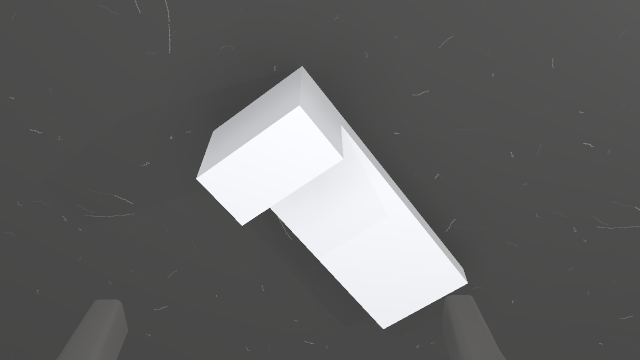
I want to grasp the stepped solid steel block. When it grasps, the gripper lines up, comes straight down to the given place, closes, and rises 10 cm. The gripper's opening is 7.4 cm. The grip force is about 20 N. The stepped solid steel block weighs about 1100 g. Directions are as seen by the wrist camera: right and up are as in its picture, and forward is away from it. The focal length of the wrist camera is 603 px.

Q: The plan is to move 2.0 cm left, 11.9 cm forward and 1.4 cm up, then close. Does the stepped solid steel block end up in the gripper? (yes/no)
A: no

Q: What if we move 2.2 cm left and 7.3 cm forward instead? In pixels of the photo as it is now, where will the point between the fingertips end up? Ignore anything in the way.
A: (234, 268)

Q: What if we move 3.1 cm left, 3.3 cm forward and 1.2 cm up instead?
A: (181, 246)

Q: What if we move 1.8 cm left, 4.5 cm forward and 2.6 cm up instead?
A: (232, 198)
